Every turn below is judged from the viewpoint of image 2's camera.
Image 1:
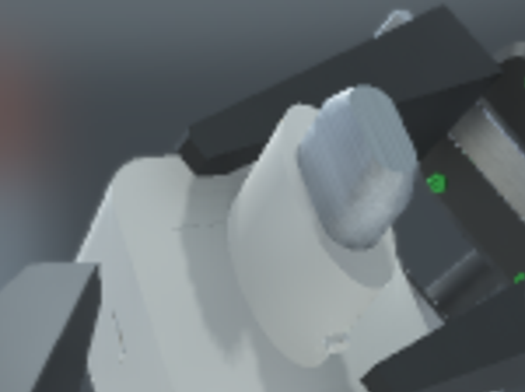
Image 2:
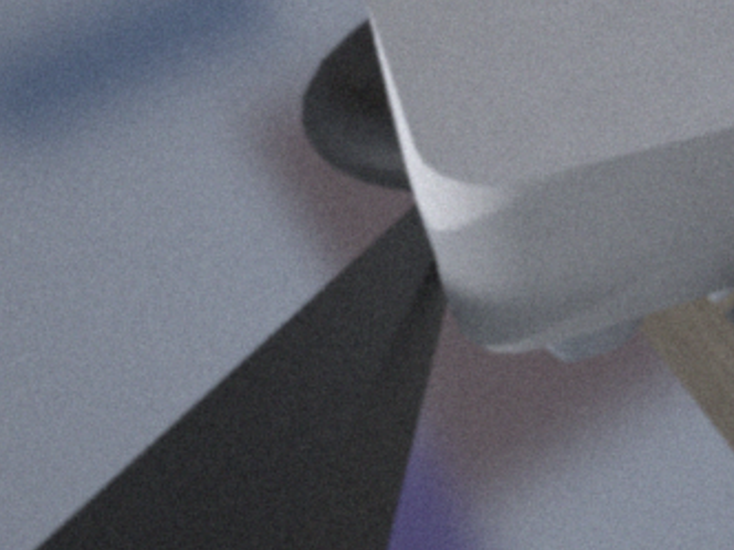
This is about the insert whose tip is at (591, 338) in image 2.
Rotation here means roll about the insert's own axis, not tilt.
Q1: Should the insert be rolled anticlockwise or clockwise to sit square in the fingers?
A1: Clockwise
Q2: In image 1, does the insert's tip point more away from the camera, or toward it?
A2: Toward
